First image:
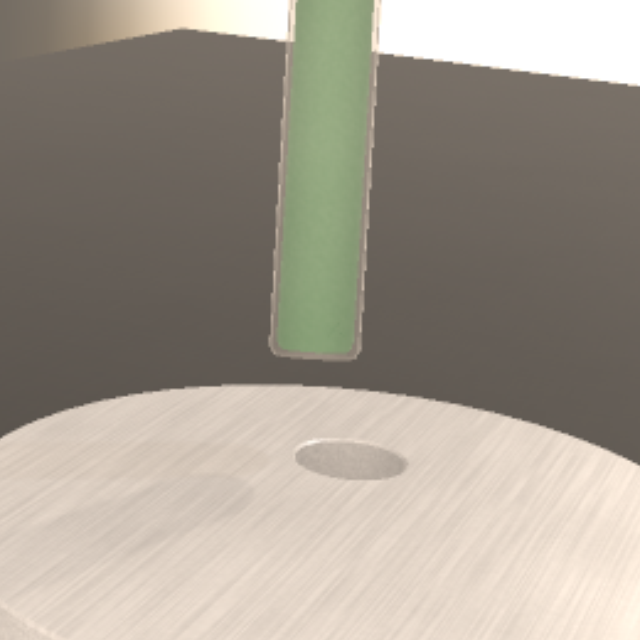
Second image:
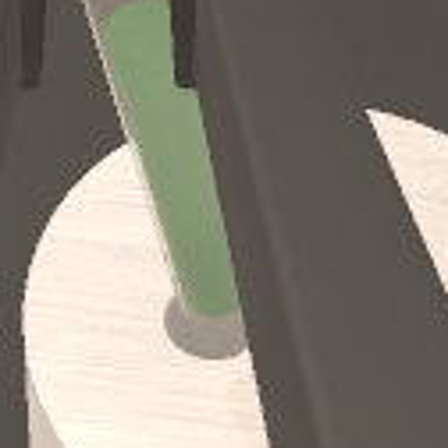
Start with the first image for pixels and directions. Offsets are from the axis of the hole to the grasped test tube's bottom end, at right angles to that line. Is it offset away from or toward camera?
Away
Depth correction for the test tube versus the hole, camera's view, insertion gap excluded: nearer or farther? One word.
nearer
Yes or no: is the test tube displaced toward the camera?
No
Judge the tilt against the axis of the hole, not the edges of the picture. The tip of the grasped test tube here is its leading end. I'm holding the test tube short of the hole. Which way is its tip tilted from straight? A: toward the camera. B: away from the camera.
A
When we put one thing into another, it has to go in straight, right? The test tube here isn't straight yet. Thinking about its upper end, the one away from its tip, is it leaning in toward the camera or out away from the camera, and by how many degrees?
Out away from the camera, 13 degrees.
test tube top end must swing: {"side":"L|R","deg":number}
{"side":"R","deg":2}
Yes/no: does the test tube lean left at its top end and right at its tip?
yes
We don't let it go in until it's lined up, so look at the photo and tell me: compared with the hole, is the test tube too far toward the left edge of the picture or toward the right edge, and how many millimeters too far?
Toward the left edge, 5.7 mm
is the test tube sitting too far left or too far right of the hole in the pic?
too far left
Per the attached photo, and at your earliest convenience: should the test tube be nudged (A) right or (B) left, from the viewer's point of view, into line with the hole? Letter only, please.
A
